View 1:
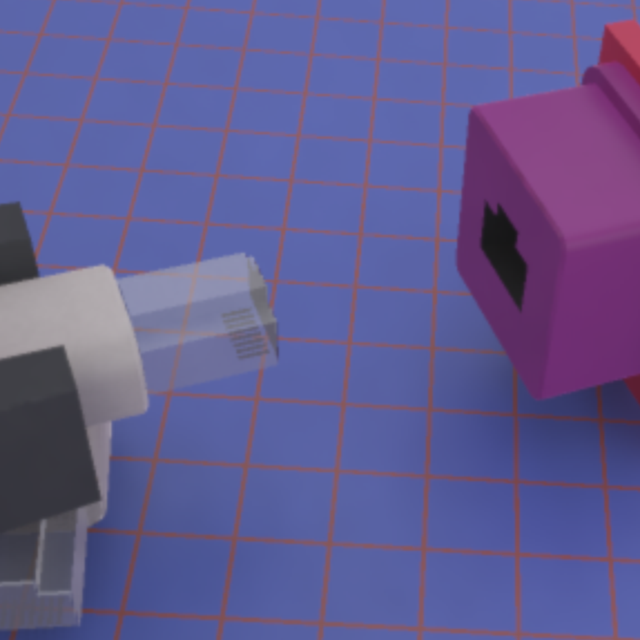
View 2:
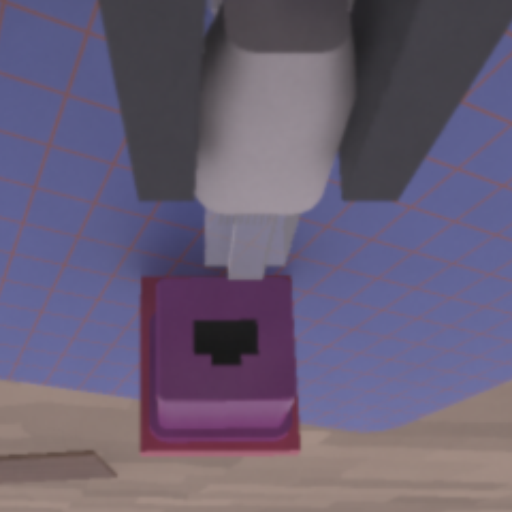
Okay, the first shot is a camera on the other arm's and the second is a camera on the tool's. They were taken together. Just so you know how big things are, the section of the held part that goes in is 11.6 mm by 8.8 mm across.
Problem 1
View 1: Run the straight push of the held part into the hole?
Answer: Yes. It's lined up and straight, so guide it straight in.
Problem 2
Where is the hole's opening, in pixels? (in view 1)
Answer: (503, 255)
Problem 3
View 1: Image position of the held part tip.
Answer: (262, 307)
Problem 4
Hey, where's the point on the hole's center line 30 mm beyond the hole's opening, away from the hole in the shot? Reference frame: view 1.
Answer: (257, 310)
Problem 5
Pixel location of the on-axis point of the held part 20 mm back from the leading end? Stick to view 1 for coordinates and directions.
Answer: (82, 348)
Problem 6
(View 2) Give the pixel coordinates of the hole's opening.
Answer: (225, 337)
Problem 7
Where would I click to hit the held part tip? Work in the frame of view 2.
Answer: (244, 246)
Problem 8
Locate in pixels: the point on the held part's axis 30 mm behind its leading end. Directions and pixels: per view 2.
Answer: (276, 72)
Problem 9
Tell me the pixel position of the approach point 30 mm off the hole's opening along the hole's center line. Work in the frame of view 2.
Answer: (242, 243)
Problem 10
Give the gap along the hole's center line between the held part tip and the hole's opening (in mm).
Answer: 29.3 mm
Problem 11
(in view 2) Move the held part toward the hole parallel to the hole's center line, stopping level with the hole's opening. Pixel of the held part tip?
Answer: (227, 337)
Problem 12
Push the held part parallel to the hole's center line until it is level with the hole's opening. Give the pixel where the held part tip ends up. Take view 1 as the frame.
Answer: (502, 254)
